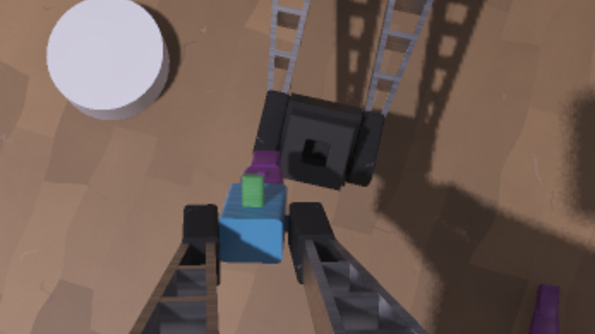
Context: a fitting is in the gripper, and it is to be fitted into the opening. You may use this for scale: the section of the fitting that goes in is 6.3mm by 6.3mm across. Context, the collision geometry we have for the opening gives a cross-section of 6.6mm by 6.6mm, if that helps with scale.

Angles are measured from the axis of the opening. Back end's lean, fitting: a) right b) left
a
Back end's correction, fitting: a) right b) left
b
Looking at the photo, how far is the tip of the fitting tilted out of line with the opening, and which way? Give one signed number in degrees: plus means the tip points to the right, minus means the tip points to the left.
-2°
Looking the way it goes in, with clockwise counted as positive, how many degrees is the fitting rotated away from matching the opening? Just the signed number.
-12
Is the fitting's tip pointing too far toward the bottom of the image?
No
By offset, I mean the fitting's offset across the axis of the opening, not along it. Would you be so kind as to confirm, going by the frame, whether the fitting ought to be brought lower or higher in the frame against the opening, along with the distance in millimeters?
Lower, 2.7 mm
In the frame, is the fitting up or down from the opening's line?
It's up from the line in the frame.
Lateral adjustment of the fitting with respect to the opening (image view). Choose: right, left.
Right
